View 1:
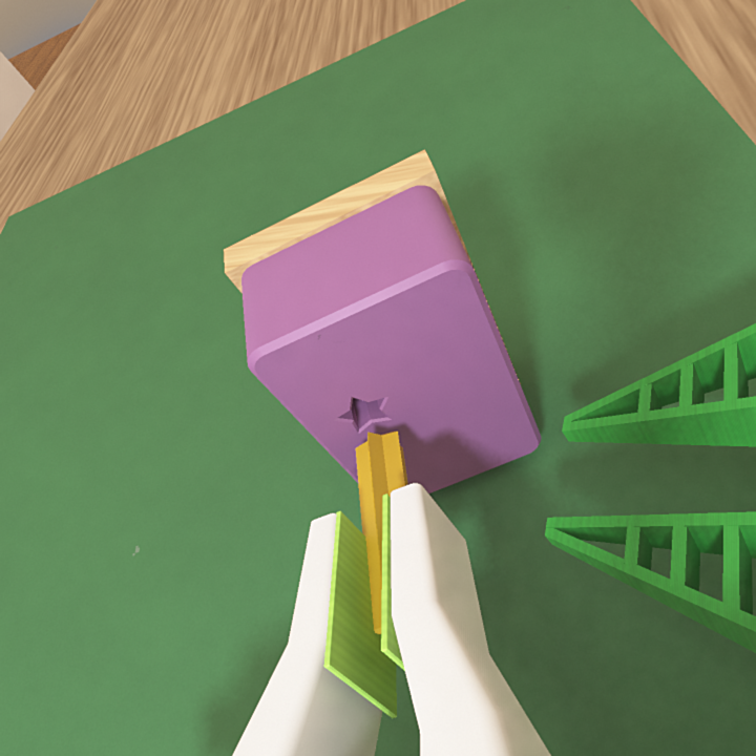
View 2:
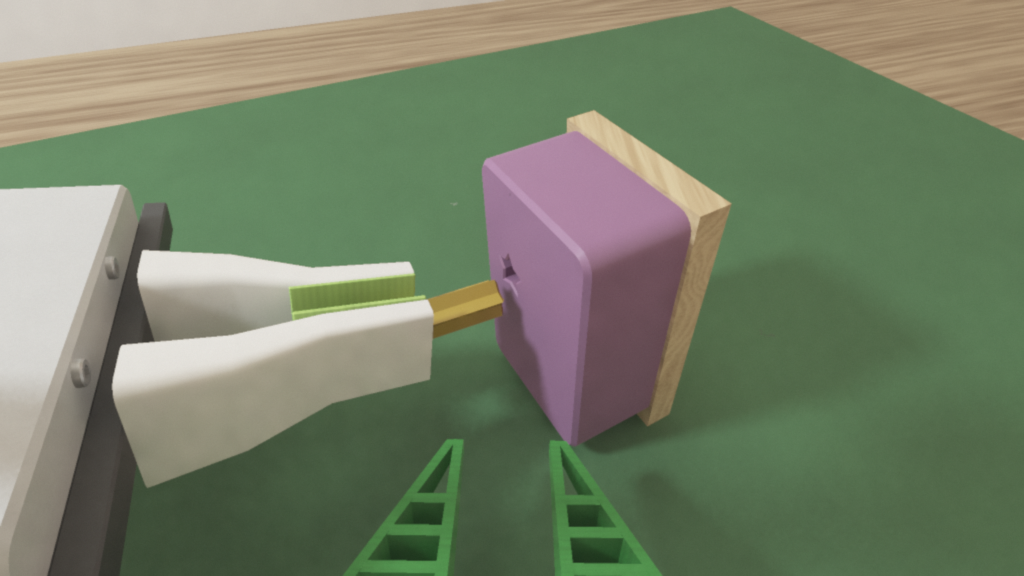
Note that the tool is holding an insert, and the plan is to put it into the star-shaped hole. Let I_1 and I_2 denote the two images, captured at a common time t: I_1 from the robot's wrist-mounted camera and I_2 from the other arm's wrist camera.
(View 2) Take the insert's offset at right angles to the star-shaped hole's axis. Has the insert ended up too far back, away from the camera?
Yes
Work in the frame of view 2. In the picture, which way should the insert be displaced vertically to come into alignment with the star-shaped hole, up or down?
Up
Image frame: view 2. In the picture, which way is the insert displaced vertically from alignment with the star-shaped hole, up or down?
Down
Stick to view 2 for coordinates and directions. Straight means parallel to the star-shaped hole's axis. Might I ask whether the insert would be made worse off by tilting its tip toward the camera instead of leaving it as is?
Yes
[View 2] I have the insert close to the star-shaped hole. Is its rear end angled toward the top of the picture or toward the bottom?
Top
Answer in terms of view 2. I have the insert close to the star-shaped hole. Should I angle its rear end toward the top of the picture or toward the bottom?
Bottom
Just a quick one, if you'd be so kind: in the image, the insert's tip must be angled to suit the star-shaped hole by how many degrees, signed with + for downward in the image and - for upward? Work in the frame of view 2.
-4°
